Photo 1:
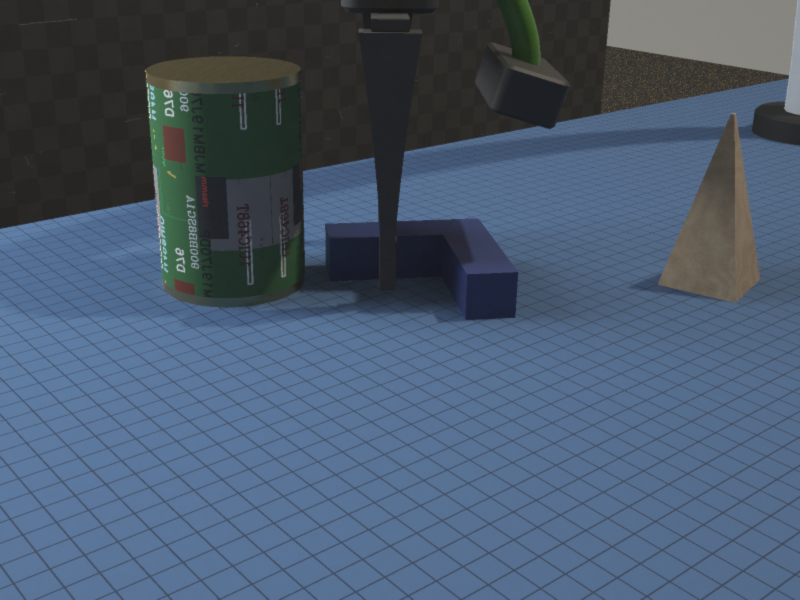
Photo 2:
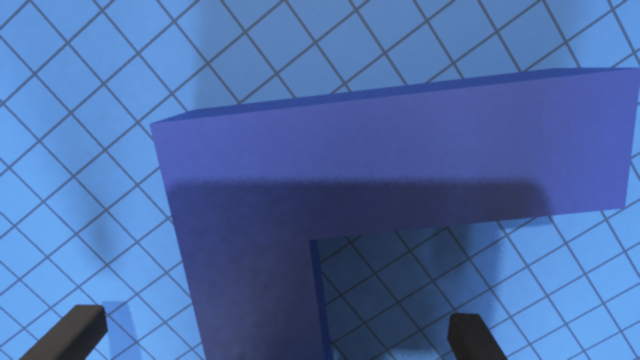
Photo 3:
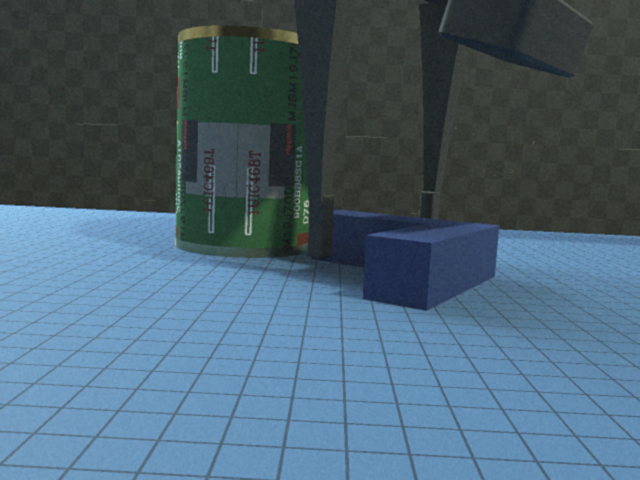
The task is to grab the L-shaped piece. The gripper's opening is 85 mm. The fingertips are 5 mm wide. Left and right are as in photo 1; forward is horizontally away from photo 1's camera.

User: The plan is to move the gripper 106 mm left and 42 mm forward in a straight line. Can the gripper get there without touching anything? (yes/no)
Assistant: no
